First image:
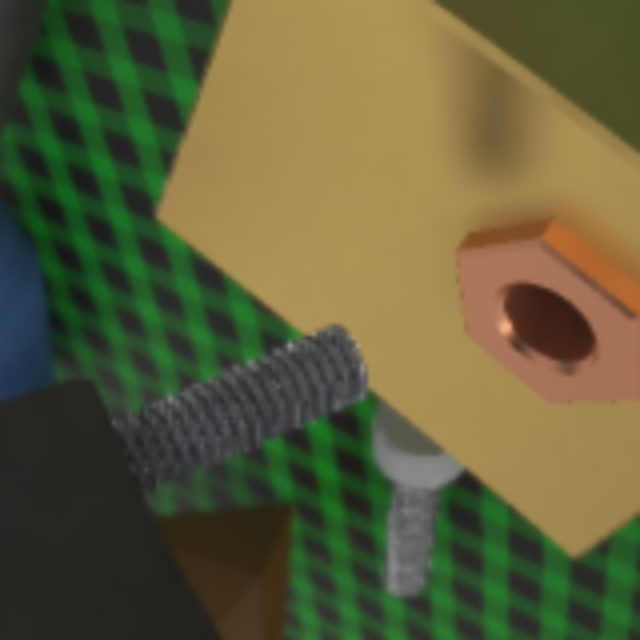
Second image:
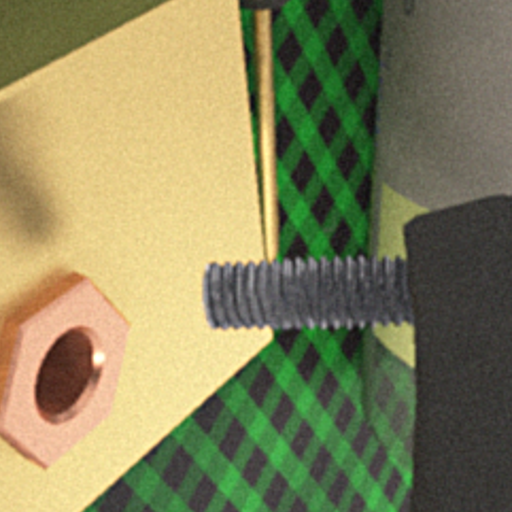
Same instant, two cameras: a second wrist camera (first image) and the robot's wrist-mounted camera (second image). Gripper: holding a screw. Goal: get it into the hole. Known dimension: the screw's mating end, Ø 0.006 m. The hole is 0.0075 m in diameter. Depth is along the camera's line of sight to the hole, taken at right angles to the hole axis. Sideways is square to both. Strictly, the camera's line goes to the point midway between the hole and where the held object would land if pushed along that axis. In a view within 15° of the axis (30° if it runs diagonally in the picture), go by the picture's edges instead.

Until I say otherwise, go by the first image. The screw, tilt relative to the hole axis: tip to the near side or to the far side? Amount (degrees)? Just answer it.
Near side, 5°

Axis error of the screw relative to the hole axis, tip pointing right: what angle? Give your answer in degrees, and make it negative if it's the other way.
27

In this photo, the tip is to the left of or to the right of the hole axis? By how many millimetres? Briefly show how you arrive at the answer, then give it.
Tip at [349, 360], hole at [545, 329]
Gap along the axis ≈ 8.6 mm
Pushed straight in, it lands at [412, 277]
Its miss has a component of 138.9 px left
Scale that way ≈ 13.63 px/mm
Offset = 138.9 / 13.63 = 10.2 mm
So: Left, 10.2 mm

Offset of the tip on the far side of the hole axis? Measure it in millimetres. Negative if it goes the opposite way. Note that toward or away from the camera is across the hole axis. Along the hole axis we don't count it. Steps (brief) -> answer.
The first image: tip at [349, 360], hole at [545, 329]
The second image: tip at [210, 296], hole at [69, 374]
Let g be the gap along the axis, d the offset away from the first image's camera, and s the offset to the right in the first image
s ≈ -10.2 mm
In the first image it looks 9.6 mm out along the axis: 0.83 g + 0.56 d + 0.03 s = 9.6
In the second image it looks 8.3 mm out along the axis: 0.79 g - 0.48 d - 0.39 s = 8.3
Solving: g = 8.5 mm, d = 5.0 mm
So: 5.0
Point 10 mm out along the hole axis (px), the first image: [474, 434]
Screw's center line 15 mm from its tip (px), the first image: [160, 443]
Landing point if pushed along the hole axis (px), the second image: [136, 267]
